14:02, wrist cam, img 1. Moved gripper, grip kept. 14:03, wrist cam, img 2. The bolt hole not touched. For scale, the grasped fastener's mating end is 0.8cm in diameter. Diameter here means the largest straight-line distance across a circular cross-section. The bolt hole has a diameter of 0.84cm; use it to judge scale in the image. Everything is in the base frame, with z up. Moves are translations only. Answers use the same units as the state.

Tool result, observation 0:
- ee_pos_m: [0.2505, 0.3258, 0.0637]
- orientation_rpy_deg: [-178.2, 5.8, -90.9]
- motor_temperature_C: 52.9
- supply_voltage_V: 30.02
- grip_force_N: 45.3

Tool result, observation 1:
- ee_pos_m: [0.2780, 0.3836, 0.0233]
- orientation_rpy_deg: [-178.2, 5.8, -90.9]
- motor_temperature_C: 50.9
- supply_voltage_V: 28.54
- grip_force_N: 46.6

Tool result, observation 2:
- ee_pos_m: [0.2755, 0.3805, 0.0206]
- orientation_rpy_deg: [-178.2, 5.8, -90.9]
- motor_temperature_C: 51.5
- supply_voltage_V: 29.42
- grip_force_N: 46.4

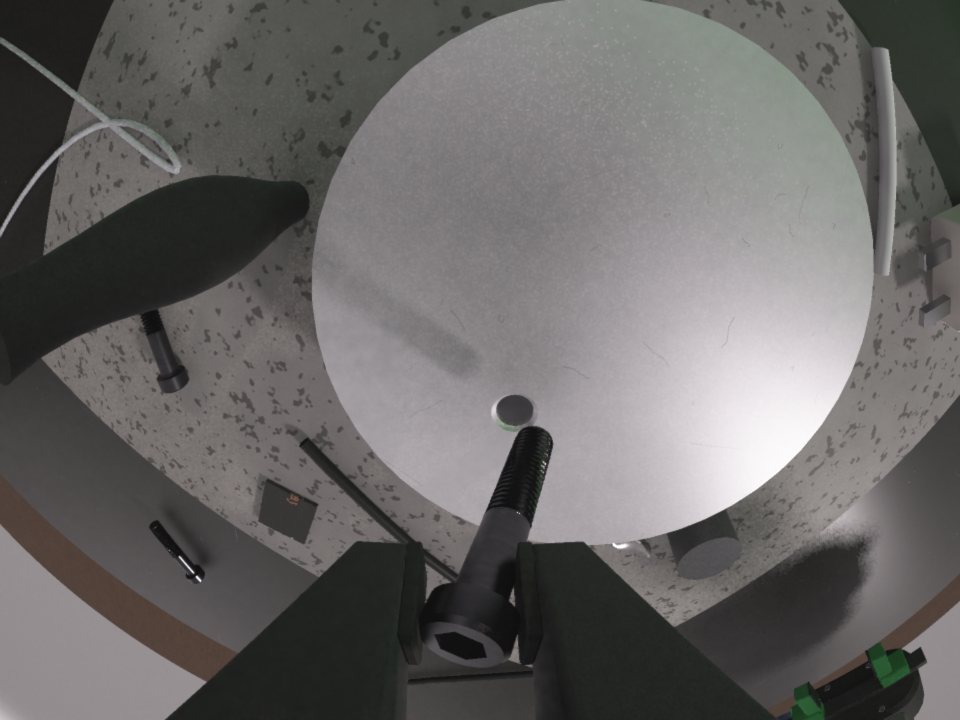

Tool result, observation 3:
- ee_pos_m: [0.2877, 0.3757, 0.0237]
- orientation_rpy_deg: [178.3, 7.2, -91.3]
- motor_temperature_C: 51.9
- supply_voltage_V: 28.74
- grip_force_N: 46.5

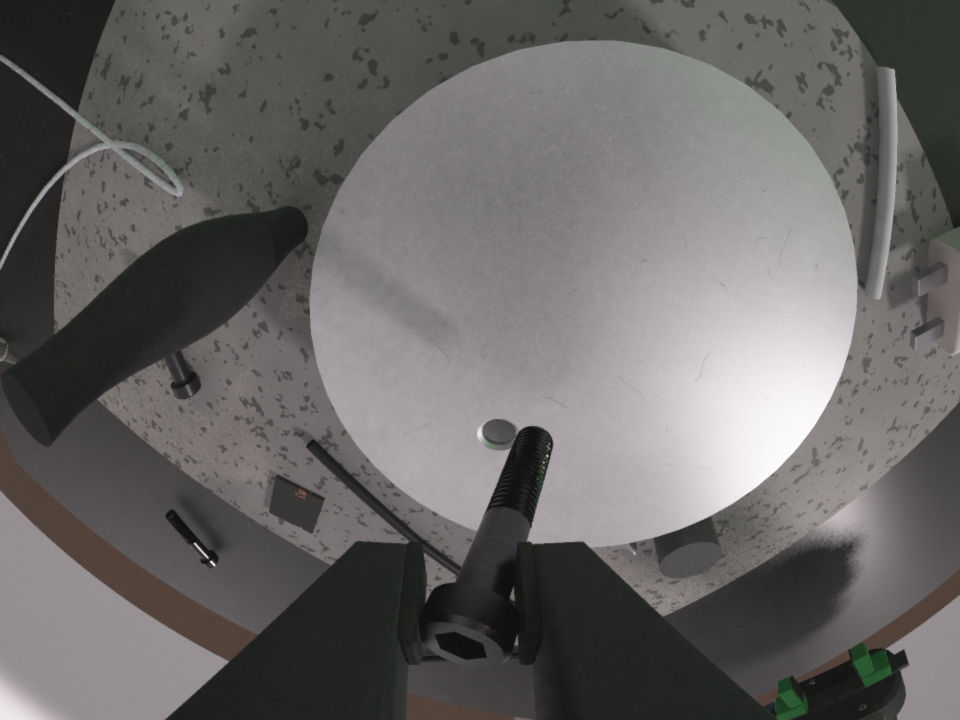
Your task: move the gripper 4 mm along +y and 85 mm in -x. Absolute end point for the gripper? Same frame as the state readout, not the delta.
[0.2027, 0.3797, 0.0237]

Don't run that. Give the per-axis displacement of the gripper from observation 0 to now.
[0.0372, 0.0499, -0.0400]
